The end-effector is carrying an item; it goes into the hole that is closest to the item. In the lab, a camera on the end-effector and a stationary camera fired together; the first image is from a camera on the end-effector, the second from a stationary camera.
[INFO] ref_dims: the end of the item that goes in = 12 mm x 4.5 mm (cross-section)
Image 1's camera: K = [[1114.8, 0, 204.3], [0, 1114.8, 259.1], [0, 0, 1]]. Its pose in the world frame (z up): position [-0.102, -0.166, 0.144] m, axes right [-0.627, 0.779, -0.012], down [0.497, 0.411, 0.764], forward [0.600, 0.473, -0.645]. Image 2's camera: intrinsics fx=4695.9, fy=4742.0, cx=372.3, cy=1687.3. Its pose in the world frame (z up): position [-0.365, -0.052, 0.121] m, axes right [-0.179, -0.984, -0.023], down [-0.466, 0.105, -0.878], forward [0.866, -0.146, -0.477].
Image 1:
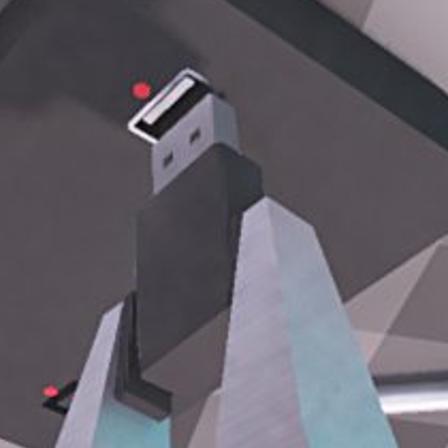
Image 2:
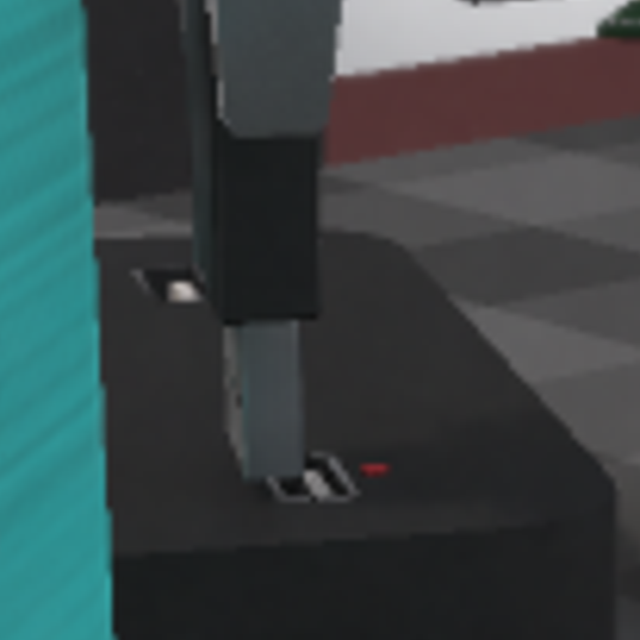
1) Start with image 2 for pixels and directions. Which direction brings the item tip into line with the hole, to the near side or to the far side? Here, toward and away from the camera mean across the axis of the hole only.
far side
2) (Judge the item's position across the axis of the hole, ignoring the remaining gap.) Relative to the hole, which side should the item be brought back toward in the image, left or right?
Right
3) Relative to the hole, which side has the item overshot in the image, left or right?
Left
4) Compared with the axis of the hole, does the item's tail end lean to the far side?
no
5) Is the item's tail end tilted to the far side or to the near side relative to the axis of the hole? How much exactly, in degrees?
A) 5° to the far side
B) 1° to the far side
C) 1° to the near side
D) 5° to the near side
D
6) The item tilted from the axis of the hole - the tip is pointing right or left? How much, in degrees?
1° right
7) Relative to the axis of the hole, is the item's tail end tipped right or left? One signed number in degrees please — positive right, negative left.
-1
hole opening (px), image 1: x=173, y=108
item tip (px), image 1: x=192, y=127
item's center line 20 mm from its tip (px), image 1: x=200, y=235
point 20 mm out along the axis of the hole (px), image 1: x=168, y=219
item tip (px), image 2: x=265, y=454
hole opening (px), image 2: x=306, y=477
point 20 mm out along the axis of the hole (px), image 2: x=298, y=198
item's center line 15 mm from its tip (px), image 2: x=257, y=249
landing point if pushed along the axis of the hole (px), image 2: x=266, y=481
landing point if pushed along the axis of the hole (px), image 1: x=193, y=117
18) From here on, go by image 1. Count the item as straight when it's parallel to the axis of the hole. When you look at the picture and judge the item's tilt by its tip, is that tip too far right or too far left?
The tip is too far left.
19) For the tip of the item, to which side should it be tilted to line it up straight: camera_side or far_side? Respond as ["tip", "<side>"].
["tip", "camera_side"]
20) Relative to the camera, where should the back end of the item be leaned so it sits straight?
Away from the camera
